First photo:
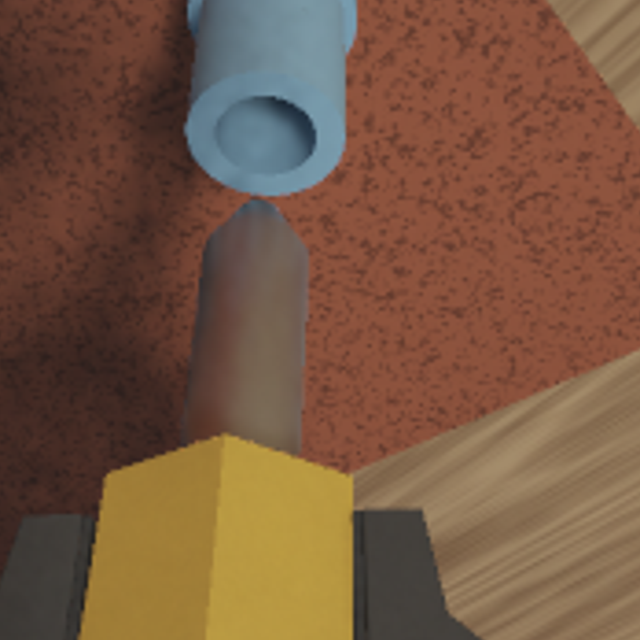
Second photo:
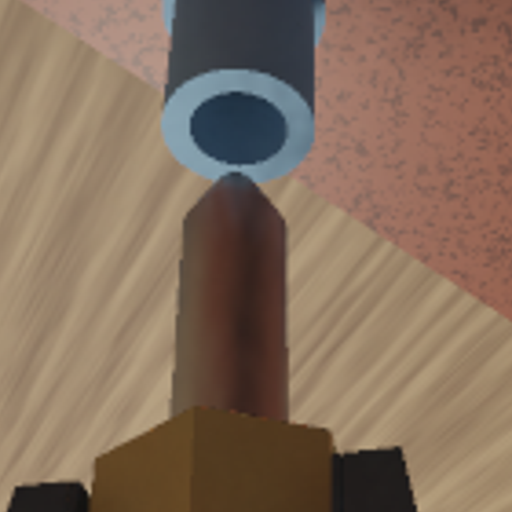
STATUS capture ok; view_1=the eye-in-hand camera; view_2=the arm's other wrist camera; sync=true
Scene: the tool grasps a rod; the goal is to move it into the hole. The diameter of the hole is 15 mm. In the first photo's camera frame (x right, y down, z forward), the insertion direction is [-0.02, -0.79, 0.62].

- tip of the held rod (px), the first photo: (259, 213)
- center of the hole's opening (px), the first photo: (266, 136)
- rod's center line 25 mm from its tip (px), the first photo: (248, 350)
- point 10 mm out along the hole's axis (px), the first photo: (263, 183)
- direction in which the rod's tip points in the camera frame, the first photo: [0.00, -0.79, 0.62]
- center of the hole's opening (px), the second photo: (238, 129)
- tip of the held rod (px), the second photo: (235, 185)
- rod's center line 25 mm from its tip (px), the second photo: (232, 320)
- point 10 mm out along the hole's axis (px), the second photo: (236, 175)
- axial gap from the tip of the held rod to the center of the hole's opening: 14.1 mm
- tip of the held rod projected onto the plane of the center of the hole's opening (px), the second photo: (239, 120)
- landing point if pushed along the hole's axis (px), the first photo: (263, 146)
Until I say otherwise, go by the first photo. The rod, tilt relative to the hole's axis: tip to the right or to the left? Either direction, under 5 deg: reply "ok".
ok
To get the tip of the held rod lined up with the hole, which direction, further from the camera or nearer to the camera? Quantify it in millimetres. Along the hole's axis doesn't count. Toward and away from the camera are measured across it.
2.0 mm nearer
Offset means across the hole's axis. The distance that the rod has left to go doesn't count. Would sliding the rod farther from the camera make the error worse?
Yes
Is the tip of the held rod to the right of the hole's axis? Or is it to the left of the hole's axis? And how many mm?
0.3 mm left
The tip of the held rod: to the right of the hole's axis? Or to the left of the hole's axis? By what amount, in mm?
0.3 mm left
